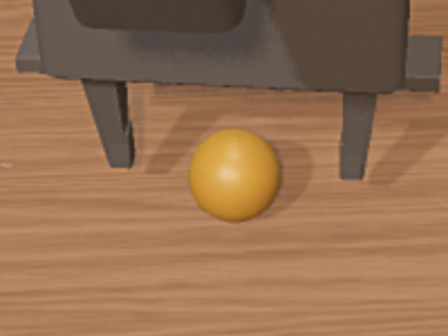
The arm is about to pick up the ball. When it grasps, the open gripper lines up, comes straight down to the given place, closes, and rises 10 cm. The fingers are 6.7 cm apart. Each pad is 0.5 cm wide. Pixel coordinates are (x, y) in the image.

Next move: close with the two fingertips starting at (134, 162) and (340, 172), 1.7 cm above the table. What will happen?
It's held firmly, and lifts cleanly.
